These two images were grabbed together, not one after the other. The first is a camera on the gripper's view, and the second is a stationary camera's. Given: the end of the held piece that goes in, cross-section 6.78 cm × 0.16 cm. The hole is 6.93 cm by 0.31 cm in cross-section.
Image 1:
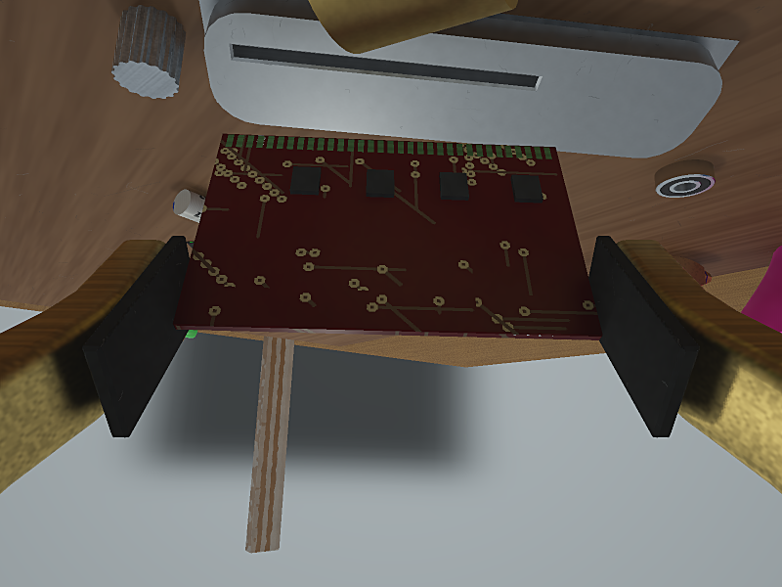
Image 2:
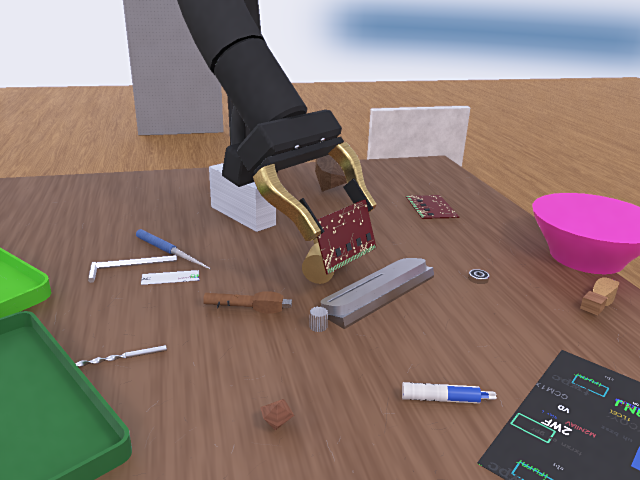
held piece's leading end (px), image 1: (391, 142)
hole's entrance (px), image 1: (389, 68)
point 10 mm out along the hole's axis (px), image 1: (389, 98)
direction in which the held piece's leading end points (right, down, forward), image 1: [0.00, -0.82, 0.57]
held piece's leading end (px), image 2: (352, 260)
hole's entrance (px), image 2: (357, 286)
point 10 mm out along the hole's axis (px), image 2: (355, 275)
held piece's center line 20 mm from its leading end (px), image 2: (347, 238)
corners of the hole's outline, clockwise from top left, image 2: (327, 301), (381, 273), (384, 273), (330, 301)
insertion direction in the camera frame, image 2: [0.18, 0.96, 0.23]
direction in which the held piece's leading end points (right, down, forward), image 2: [0.23, 0.95, 0.20]
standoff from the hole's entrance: 23.4 mm
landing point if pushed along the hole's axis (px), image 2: (357, 286)
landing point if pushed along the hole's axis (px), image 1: (390, 68)
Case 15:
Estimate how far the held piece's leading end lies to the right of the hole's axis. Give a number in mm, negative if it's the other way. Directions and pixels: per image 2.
0.2
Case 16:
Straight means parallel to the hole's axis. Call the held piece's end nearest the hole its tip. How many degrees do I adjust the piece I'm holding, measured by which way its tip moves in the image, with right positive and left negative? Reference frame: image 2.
-3.1°
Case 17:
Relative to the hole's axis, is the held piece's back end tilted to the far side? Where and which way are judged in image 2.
yes
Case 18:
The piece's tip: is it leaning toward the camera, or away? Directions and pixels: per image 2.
toward
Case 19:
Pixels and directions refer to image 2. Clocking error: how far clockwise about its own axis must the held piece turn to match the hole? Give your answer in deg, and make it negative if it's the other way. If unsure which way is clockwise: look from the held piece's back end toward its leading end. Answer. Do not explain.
4.2
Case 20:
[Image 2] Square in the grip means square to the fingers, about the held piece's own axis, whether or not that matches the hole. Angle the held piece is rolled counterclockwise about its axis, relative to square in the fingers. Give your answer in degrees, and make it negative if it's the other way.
-2.9
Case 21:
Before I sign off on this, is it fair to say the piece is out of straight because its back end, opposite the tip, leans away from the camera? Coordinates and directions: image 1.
No
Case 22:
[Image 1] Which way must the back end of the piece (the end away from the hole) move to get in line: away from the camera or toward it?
Away from the camera
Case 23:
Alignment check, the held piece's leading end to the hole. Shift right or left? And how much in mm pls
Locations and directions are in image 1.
0.2 mm left
